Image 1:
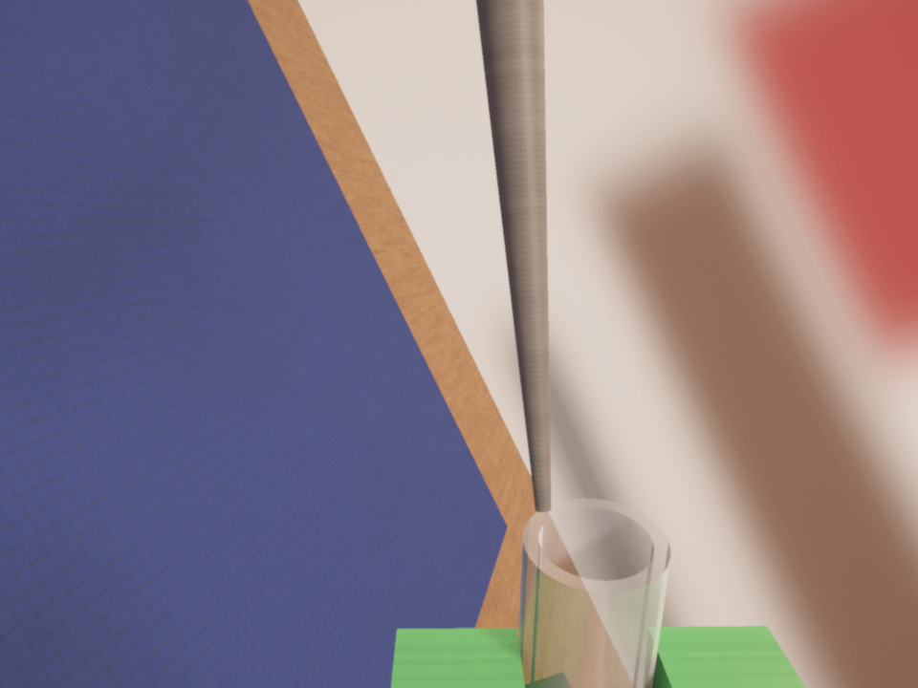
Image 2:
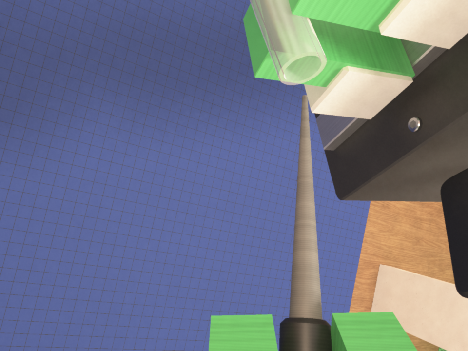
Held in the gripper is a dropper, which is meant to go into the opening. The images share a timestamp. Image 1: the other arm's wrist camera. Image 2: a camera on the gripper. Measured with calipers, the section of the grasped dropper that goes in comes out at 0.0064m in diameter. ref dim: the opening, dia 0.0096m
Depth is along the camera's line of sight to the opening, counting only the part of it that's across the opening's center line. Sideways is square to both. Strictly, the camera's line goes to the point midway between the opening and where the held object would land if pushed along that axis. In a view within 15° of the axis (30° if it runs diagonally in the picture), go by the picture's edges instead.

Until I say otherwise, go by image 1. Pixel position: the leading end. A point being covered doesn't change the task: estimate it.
(543, 509)

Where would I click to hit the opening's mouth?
(595, 541)

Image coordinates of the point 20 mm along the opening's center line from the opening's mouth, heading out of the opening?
(616, 321)

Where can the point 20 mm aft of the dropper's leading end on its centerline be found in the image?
(526, 257)

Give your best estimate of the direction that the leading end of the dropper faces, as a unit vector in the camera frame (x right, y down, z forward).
[0.07, 0.99, 0.09]

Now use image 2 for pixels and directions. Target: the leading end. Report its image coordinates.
(304, 96)

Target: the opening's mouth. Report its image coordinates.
(302, 69)

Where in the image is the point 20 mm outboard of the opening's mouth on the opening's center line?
(331, 139)

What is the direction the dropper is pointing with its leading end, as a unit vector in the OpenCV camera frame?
[0.07, -0.90, 0.43]

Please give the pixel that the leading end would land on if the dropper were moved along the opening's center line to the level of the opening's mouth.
(299, 82)

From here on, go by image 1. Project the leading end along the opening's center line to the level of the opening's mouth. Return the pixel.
(540, 555)

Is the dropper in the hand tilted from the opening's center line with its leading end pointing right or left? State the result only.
Right

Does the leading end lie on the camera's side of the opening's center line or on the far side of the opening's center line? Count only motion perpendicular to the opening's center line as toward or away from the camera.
Camera's side

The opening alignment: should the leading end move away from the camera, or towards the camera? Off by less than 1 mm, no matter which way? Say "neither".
Away

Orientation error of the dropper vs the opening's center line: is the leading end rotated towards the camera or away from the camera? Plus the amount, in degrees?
18° towards

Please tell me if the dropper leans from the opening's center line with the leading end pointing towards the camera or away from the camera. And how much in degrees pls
18° towards

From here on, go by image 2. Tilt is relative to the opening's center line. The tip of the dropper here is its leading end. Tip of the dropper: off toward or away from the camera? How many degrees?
Away, 10°

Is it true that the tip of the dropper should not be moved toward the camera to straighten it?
No

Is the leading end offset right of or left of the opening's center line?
Left

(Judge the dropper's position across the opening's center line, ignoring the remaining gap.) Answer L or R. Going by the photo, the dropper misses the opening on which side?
L
